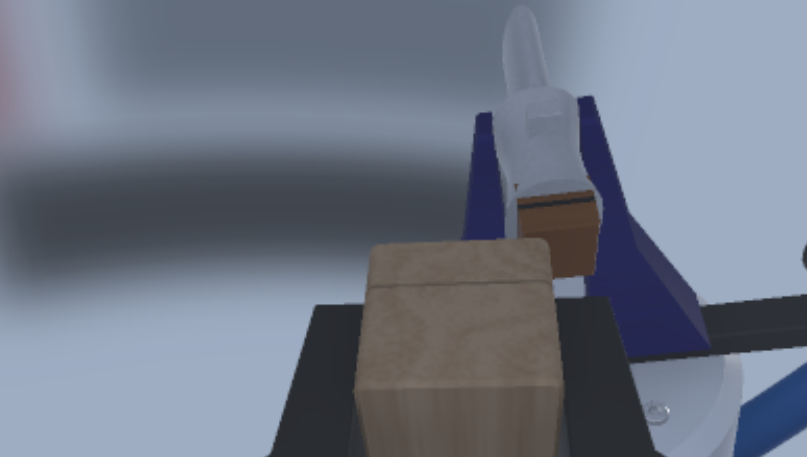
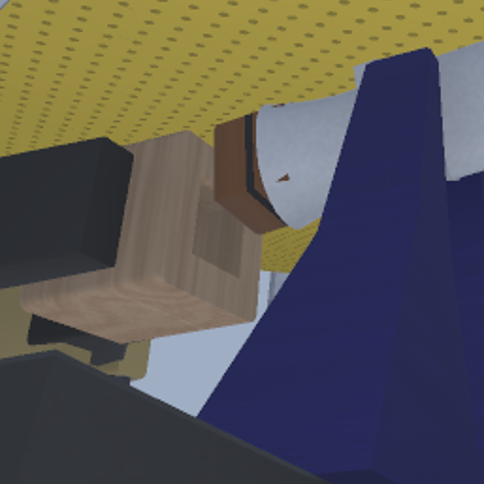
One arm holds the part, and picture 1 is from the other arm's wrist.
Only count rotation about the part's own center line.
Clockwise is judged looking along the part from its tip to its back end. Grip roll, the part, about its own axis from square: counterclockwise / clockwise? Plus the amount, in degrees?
5° clockwise
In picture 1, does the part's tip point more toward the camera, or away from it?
toward
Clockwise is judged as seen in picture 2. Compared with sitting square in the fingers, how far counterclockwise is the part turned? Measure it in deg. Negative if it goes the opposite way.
5
